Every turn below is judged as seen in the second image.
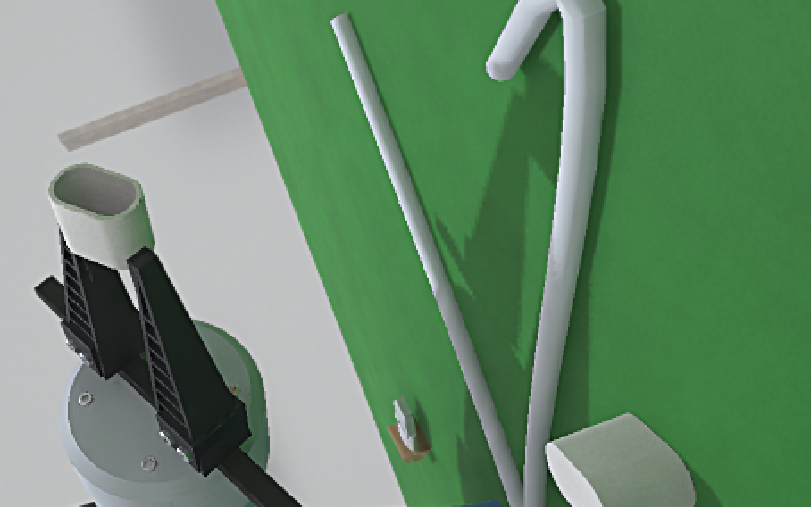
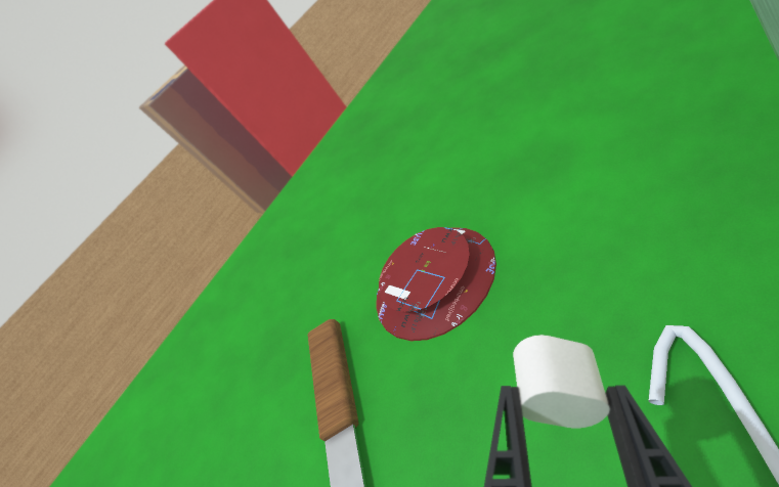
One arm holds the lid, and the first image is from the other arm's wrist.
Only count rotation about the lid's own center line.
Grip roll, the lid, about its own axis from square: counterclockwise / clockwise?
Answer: Clockwise
